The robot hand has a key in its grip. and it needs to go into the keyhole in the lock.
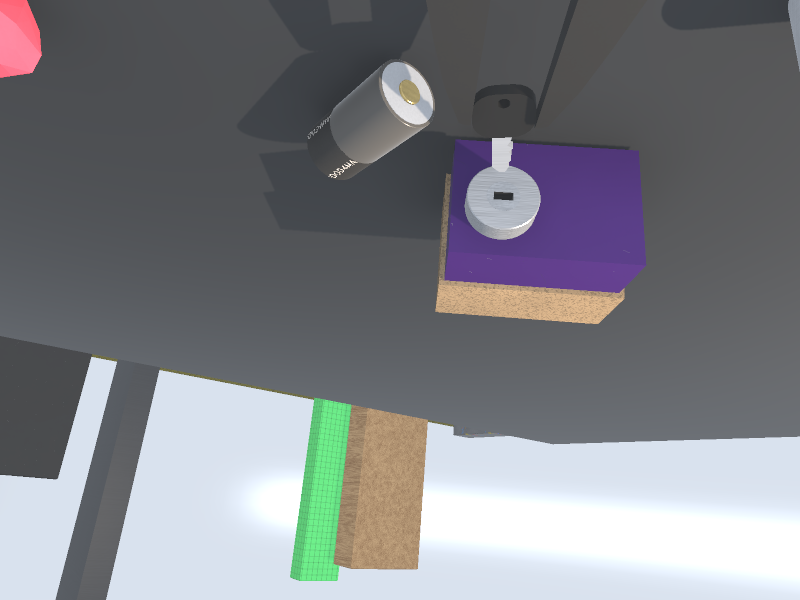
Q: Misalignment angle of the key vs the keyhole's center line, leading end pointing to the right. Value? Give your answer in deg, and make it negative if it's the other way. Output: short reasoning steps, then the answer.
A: Leading end at (502, 168)
30 mm back along its center line: (503, 110)
If it were straight, that would be at (516, 115)
The difference has a component of 13.8 px to the left
At about 3.21 px/mm, that's 13.8 / 3.21 = 4.3 mm
Its rear end leans asin(4.3 / 30) = 8° that way, so its leading end points to the right
So: 8
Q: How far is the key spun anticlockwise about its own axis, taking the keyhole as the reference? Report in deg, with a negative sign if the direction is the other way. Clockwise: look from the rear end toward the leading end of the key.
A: 1
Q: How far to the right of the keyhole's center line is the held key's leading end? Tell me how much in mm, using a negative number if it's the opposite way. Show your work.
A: Leading end at (502, 168), keyhole at (503, 196)
Gap along the axis ≈ 18.3 mm
Pushed straight in, it lands at (495, 194)
Its miss has a component of 8.7 px to the left
Scale that way ≈ 2.57 px/mm
Offset = 8.7 / 2.57 = 3.4 mm
So: -3.4
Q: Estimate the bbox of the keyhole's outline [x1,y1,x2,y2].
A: [493, 191, 513, 200]
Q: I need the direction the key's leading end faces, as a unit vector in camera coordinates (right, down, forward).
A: [0.15, 0.40, 0.91]
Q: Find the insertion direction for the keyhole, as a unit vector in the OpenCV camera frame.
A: [0.02, 0.34, 0.94]
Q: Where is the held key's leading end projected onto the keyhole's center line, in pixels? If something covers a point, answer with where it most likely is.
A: (511, 170)
